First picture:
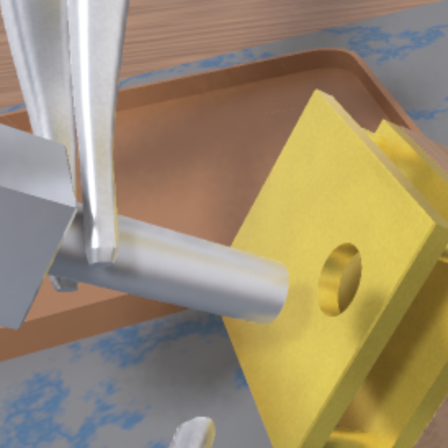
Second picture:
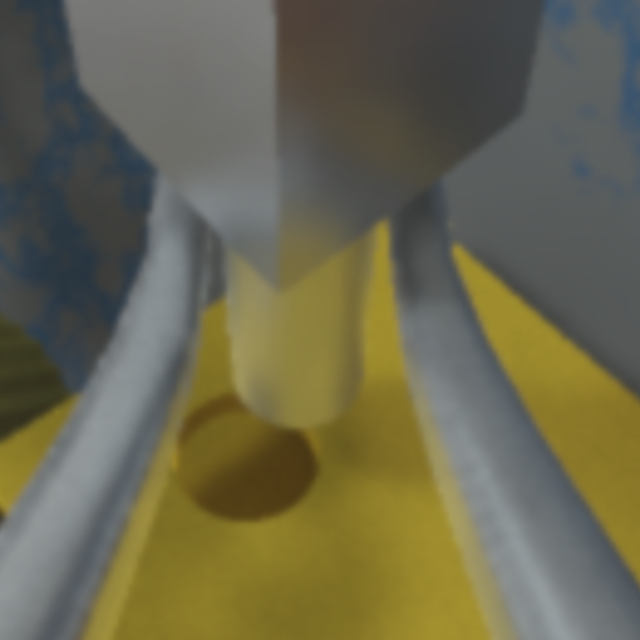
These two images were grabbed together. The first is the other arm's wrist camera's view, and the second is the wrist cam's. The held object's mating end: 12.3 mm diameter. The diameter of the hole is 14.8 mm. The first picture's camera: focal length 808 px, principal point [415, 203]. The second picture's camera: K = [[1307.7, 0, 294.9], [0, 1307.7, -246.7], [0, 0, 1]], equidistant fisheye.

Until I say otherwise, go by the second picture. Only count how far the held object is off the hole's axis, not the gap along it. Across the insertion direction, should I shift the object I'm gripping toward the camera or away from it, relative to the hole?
I should shift it toward the camera.
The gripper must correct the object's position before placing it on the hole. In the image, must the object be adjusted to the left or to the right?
To the left
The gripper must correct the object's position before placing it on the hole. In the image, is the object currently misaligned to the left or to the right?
To the right
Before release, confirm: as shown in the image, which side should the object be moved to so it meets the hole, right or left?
Left
